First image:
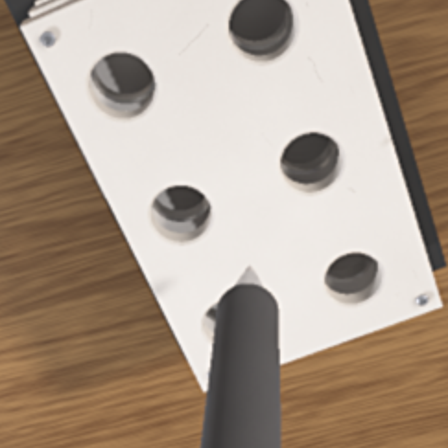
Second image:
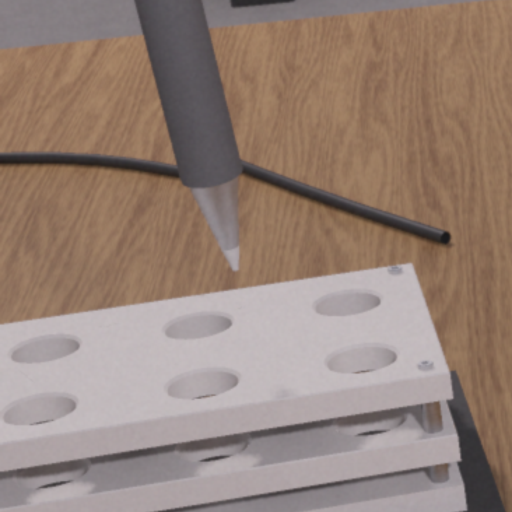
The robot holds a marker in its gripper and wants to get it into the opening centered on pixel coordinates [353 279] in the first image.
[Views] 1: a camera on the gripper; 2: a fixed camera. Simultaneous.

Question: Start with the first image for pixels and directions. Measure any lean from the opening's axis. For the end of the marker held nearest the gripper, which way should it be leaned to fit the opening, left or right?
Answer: right
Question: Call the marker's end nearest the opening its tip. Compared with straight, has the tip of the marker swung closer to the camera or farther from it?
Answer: farther
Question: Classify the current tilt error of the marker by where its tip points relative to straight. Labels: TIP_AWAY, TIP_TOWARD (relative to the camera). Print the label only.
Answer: TIP_AWAY
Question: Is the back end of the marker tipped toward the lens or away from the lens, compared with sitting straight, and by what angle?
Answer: Toward the lens, 4°
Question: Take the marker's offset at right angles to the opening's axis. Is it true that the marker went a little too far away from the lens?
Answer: No
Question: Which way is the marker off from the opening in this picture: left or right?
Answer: left
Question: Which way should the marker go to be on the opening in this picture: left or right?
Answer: right
